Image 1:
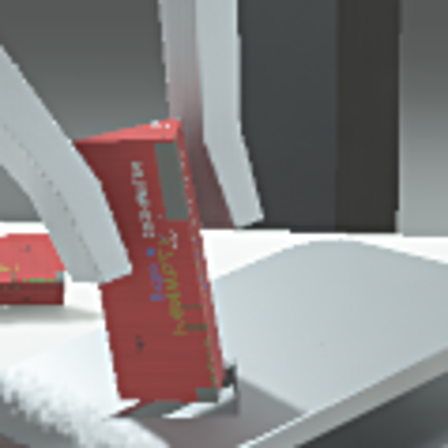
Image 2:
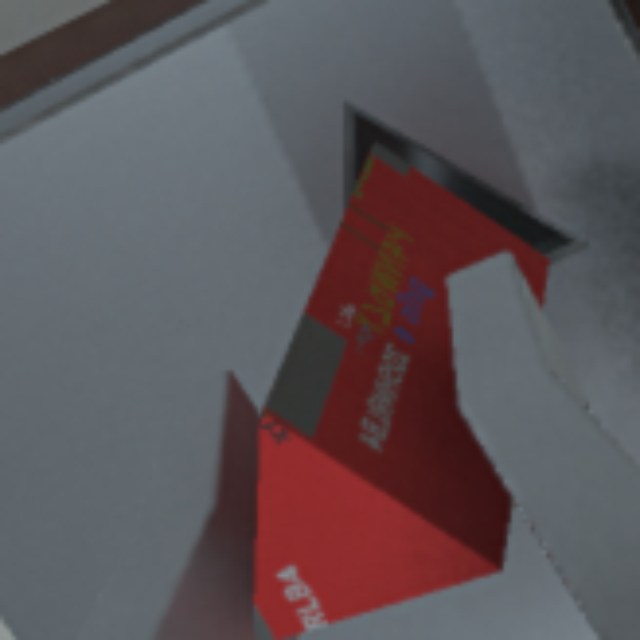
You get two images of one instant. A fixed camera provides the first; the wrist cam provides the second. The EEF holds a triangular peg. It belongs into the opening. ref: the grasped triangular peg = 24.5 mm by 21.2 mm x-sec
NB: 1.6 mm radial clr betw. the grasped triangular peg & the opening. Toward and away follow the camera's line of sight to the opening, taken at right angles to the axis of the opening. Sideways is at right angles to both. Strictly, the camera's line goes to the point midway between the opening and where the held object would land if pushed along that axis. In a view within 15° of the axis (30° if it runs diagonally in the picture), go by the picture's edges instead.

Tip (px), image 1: [187, 390]
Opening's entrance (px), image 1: [191, 397]
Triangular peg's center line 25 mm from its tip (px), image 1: [167, 276]
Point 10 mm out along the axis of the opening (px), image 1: [179, 354]
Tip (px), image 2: [428, 244]
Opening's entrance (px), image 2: [425, 238]
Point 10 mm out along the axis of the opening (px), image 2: [421, 273]
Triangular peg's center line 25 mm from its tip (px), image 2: [394, 356]
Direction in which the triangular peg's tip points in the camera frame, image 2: [0.16, -0.35, 0.92]
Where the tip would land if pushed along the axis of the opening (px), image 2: [429, 238]
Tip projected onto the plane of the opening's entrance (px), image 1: [189, 397]

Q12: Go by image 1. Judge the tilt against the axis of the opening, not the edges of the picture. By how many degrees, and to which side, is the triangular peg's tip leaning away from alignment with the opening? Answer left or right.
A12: 6 degrees, left

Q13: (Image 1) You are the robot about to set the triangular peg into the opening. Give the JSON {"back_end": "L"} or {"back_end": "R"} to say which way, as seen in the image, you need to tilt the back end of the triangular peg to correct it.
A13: {"back_end": "L"}

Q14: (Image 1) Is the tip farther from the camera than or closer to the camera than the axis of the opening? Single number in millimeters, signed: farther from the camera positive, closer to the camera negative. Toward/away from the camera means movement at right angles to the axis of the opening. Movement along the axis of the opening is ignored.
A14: 0.0

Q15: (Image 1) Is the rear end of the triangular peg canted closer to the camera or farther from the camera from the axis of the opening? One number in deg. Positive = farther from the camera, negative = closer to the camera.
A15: 4

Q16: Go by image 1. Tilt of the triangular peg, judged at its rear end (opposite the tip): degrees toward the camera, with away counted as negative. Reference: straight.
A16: -4°

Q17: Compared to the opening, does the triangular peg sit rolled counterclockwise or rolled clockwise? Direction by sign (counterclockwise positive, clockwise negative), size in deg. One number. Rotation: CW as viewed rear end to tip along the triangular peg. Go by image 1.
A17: -3

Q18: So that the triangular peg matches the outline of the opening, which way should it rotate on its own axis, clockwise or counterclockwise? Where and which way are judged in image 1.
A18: Counterclockwise
